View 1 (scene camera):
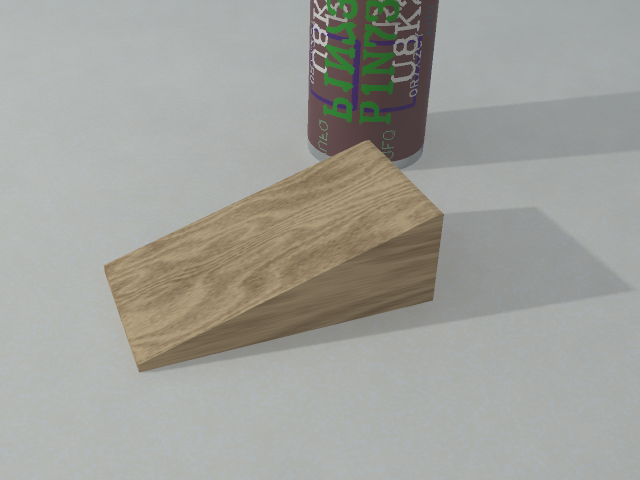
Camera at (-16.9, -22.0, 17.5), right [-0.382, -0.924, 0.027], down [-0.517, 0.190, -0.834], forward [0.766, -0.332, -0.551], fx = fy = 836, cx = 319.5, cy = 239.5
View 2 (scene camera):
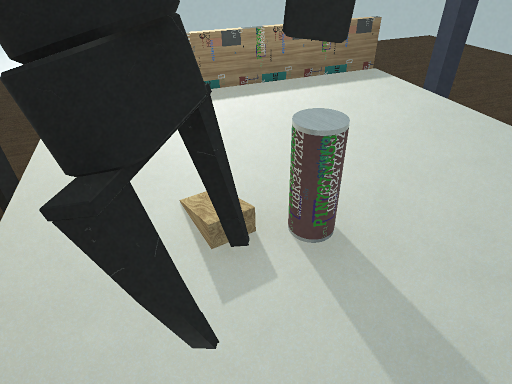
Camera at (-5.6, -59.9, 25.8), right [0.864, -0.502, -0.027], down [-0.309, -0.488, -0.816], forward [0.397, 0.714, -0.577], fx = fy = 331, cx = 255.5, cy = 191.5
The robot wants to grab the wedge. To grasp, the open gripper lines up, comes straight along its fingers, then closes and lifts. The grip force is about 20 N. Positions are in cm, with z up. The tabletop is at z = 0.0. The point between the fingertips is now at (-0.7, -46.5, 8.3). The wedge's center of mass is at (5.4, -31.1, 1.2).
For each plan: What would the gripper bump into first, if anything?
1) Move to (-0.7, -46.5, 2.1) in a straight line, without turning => Nothing
